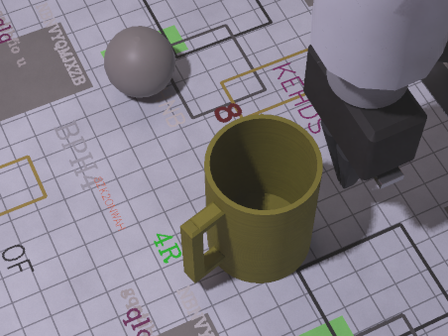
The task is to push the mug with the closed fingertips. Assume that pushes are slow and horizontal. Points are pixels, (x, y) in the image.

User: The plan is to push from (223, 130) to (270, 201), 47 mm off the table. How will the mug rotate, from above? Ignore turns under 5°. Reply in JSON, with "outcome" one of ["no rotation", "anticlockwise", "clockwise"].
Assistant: {"outcome": "clockwise"}
